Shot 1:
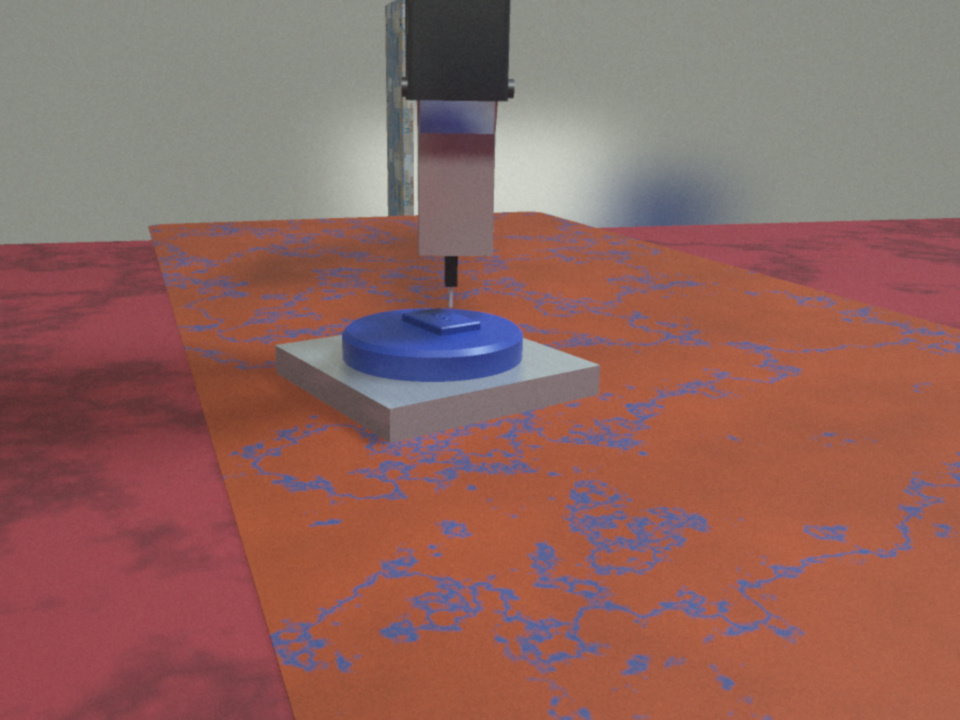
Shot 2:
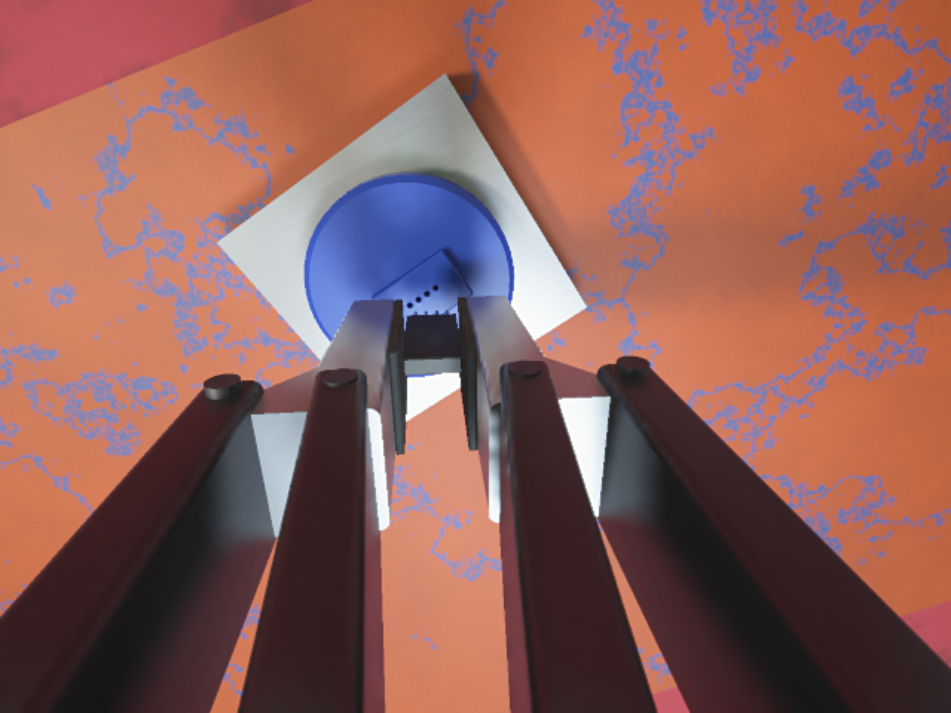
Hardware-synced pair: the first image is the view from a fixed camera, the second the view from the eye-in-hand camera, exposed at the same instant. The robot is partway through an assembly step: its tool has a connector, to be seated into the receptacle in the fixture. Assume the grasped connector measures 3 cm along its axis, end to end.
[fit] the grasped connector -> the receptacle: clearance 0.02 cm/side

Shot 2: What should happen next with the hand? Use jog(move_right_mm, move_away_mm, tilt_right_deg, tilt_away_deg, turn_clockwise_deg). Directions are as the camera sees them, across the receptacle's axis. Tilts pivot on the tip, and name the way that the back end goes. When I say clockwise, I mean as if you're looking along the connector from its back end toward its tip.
jog(-1.9, -2.8, 0, 0, -33)

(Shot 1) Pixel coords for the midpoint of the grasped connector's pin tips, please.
(450, 303)

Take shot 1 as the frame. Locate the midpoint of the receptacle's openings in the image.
(440, 317)

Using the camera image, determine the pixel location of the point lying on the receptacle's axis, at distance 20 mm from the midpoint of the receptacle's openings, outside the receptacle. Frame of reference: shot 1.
(440, 247)

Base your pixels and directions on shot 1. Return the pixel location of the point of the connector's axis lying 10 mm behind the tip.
(450, 269)

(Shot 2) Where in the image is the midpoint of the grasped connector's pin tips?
(431, 312)

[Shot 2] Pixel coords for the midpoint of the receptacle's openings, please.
(422, 296)

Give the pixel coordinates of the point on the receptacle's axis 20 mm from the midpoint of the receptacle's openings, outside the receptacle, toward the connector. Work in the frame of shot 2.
(423, 326)

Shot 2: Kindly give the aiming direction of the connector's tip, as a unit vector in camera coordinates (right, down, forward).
[-0.08, -0.41, 0.91]

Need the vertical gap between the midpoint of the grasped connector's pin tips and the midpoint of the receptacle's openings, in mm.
3.5

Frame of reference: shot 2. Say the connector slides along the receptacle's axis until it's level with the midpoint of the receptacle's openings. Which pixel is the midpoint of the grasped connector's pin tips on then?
(431, 307)

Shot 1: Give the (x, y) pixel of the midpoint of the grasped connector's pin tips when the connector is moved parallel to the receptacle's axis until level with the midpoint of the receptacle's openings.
(450, 315)
